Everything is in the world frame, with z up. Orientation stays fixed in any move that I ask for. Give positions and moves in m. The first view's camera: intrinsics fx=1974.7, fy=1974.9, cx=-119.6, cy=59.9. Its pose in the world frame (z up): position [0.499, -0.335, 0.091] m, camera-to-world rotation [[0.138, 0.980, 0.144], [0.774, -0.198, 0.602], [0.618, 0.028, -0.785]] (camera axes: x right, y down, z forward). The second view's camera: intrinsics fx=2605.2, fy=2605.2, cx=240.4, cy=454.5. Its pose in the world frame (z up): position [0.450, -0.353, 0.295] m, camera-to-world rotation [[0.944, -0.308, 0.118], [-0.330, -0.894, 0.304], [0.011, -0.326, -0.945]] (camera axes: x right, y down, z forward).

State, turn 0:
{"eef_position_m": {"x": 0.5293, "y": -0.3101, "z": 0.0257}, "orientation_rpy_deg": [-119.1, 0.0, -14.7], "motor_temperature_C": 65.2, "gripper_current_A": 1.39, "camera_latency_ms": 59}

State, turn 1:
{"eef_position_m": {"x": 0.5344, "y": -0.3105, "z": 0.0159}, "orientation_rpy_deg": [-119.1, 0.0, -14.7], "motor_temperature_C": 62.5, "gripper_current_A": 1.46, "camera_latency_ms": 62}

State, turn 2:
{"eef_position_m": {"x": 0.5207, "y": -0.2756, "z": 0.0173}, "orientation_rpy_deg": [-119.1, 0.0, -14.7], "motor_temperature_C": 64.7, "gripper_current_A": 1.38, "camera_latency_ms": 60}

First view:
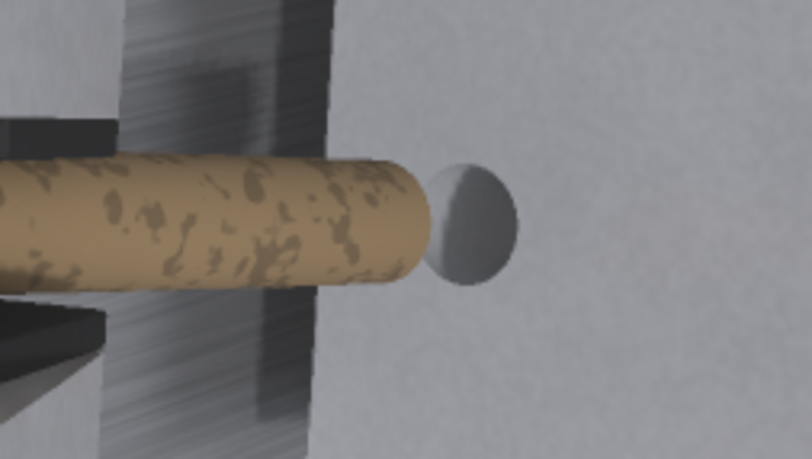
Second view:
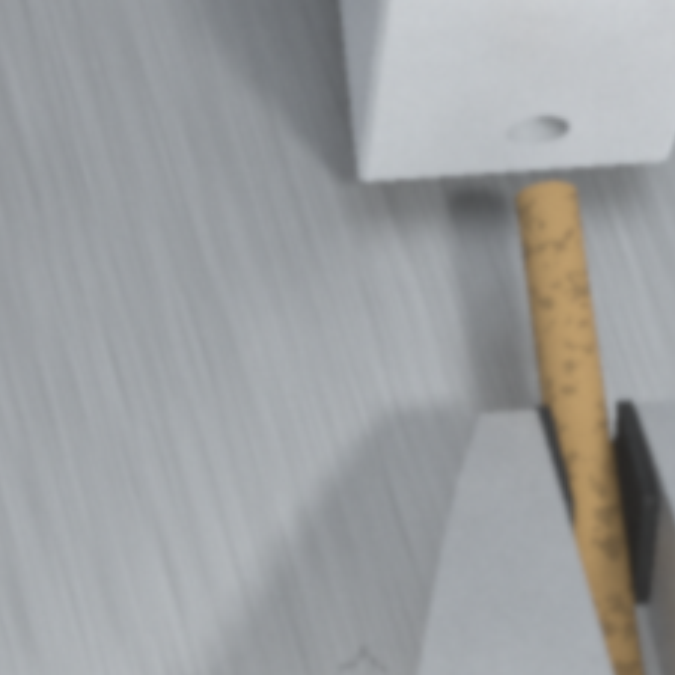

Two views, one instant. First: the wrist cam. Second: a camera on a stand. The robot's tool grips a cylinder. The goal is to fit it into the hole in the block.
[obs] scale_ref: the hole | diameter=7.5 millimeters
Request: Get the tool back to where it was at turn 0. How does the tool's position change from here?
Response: {"x": 0.0086, "y": -0.0345, "z": 0.0084}

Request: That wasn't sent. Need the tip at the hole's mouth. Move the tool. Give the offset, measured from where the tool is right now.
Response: {"x": 0.0022, "y": 0.0080, "z": 0.0000}
